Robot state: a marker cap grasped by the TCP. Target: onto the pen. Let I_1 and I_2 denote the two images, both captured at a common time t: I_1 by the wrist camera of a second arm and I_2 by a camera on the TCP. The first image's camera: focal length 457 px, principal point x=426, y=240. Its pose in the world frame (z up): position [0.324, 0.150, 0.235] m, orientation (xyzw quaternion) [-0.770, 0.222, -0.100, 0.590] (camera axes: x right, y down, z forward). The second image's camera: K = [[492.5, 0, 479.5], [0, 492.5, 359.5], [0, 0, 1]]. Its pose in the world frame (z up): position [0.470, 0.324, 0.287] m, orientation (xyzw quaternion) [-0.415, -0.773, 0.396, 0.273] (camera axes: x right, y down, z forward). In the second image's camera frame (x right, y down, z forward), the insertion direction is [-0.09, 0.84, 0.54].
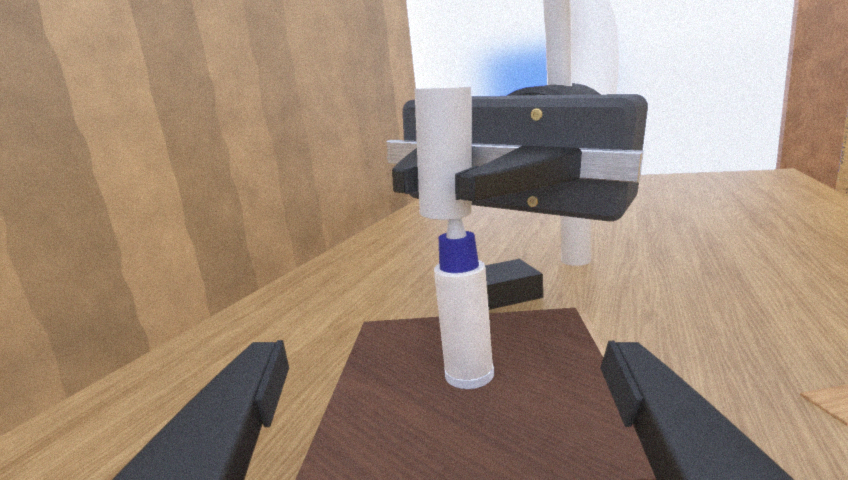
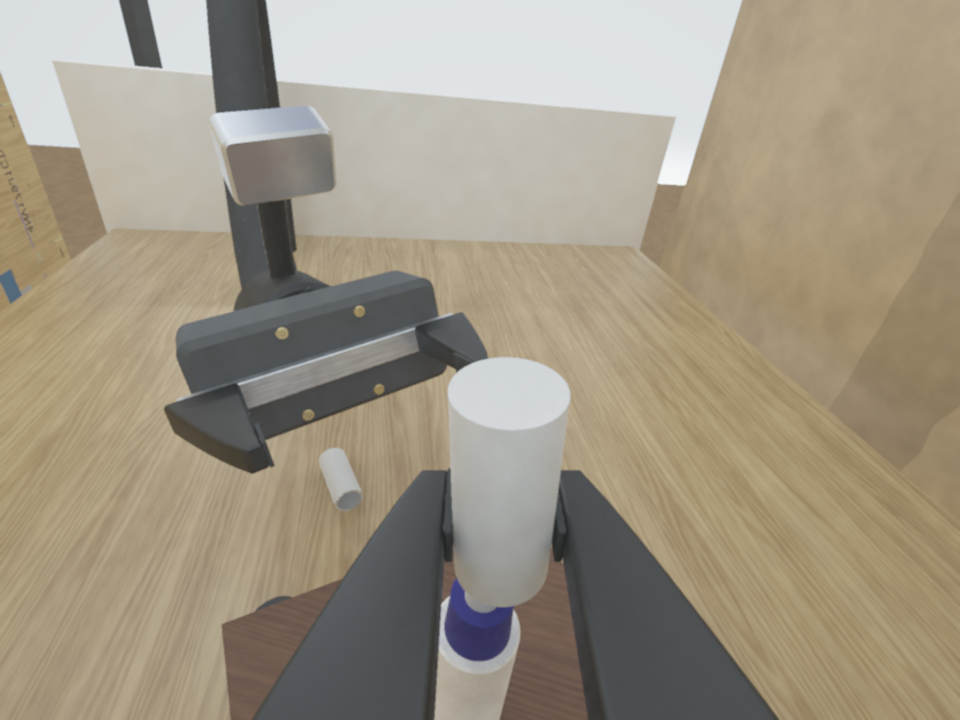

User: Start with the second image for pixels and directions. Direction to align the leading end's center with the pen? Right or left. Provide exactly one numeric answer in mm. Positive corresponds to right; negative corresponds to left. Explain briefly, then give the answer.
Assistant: Leading end at x=500, y=563, pen at x=486, y=572
Gap along the axis ≈ 1.3 mm
Pushed straight on, it lands at x=500, y=566
Its miss has a component of 12.5 px right
Scale that way ≈ 4.68 px/mm
Offset = 12.5 / 4.68 = 2.7 mm
Answer: -2.7
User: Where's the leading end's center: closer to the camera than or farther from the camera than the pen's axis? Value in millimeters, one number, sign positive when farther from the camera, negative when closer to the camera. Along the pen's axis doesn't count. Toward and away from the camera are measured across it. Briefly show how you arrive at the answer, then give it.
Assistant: The second image: leading end at x=500, y=563, pen at x=486, y=572
The first image: leading end at x=445, y=212, pen at x=454, y=215
Let g be the gap along the axis, d the offset away from the second image's camera, and s the offset to the right in the second image
s ≈ 2.7 mm
In the second image it looks 2.4 mm out along the axis: 0.57 g + 0.82 d - 0.02 s = 2.4
In the first image it looks 1.3 mm out along the axis: 0.97 g - 0.18 d + 0.15 s = 1.3
Solving: g = 1.3 mm, d = 2.1 mm
Answer: 2.1
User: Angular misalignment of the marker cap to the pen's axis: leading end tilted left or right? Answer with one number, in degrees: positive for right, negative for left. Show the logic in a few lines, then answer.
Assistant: Leading end at x=500, y=563
30 mm back along its center line: x=505, y=460
If it were straight, that would be at x=519, y=461
The difference has a component of 14.4 px left
At about 5.51 px/mm, that's 14.4 / 5.51 = 2.6 mm
Its top leans asin(2.6 / 30) = 5° that way, so its leading end points right
Answer: 5
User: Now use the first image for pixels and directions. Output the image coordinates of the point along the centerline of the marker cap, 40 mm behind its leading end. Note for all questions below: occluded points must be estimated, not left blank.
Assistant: x=443, y=105
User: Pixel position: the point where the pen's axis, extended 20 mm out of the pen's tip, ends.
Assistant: x=449, y=163
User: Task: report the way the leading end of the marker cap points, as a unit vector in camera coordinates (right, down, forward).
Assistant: [0.03, 0.94, 0.33]
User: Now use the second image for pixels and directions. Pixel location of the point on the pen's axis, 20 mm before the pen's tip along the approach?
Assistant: x=496, y=509
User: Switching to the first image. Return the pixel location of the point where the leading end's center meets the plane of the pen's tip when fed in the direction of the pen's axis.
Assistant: x=445, y=215
